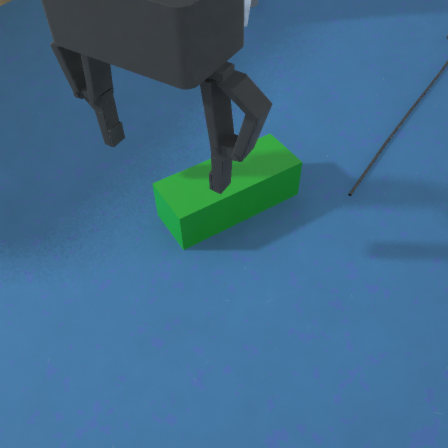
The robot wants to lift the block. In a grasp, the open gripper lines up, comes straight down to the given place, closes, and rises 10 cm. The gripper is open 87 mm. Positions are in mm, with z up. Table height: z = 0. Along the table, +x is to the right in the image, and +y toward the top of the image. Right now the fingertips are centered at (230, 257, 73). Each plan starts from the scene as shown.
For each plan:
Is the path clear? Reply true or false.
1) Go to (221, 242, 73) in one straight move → true
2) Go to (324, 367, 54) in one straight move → true
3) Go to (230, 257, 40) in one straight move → true
